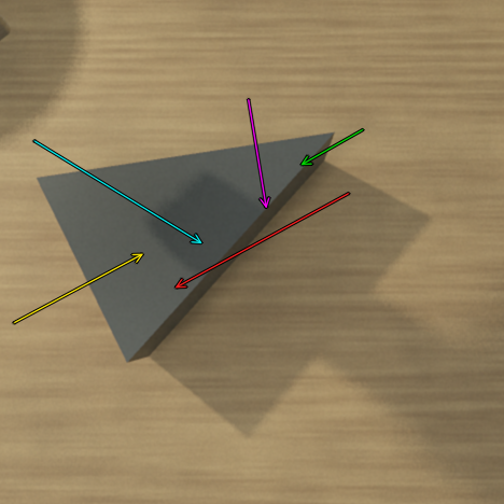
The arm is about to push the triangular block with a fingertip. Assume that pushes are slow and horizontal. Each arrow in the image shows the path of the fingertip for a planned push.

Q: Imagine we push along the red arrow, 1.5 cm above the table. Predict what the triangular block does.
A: It slides, and turns clockwise by about 5° (seen from above).
